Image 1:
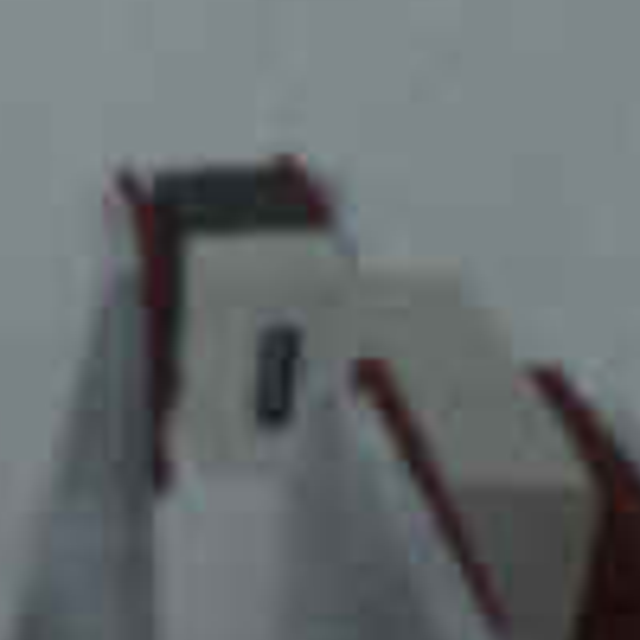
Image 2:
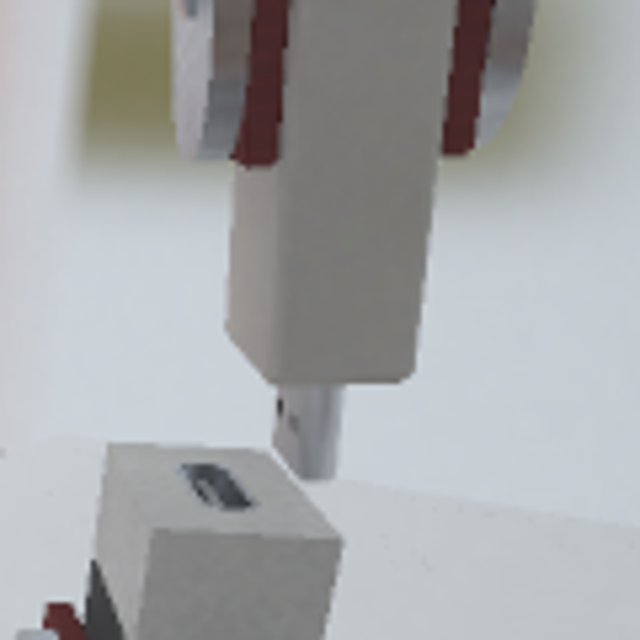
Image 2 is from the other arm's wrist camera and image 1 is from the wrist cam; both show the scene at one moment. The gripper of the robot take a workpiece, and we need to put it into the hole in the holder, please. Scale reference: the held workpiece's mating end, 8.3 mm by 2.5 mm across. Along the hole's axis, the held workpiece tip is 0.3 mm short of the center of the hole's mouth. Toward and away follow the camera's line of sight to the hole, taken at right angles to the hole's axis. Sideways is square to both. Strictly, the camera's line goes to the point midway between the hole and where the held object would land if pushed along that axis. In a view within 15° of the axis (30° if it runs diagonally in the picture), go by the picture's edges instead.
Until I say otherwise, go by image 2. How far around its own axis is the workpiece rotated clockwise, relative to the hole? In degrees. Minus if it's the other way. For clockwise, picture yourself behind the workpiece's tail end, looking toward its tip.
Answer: +2.0

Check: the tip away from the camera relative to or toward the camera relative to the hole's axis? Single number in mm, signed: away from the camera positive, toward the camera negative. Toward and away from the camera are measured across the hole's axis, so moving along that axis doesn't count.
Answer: +7

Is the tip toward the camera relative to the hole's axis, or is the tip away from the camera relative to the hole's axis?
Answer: Away

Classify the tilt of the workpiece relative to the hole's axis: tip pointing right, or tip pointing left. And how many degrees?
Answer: 5.8 degrees right

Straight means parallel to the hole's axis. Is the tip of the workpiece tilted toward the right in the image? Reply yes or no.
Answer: yes
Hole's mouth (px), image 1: (277, 378)
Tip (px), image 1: (372, 317)
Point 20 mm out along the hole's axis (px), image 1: (360, 527)
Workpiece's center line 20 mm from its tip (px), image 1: (440, 460)
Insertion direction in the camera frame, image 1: [-0.09, -0.40, 0.91]
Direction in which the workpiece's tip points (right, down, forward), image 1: [0.02, -0.41, 0.91]
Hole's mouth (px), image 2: (214, 485)
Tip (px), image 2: (302, 463)
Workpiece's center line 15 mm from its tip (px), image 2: (322, 229)
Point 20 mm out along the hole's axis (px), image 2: (271, 150)
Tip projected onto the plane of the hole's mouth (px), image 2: (302, 467)
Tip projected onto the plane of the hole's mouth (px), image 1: (371, 316)
